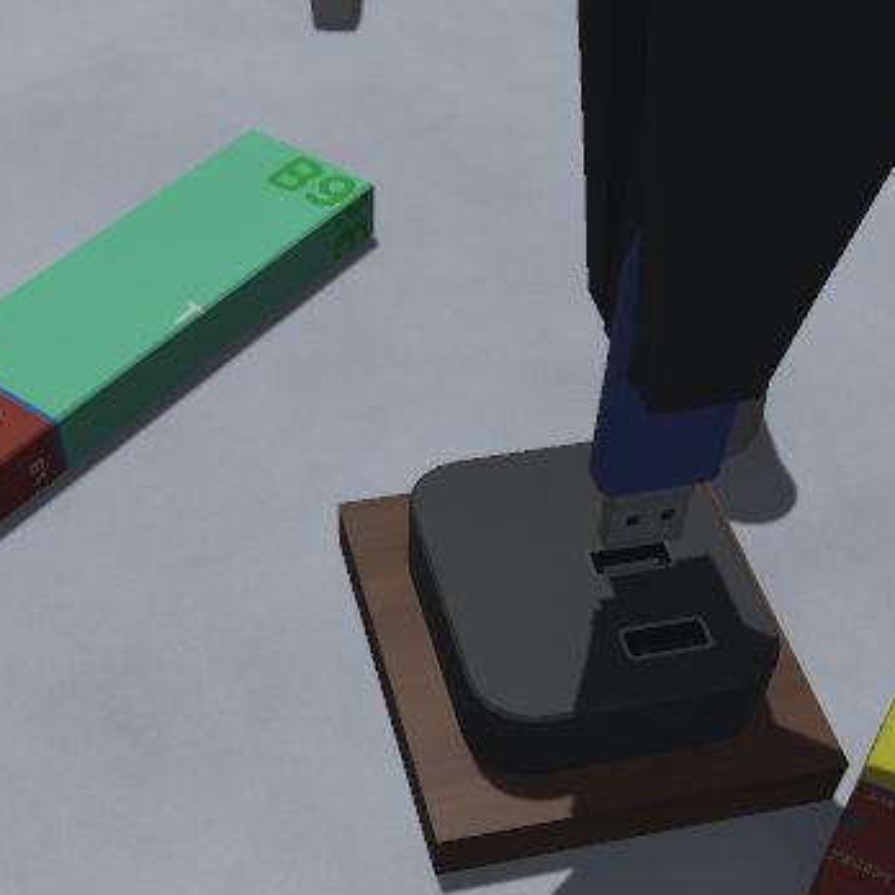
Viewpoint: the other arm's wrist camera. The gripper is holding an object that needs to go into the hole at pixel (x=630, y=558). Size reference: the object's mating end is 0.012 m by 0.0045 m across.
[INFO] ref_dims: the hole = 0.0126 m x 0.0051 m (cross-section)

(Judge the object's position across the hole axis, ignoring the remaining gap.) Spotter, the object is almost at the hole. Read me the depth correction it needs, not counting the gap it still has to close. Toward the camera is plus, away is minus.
-6 mm
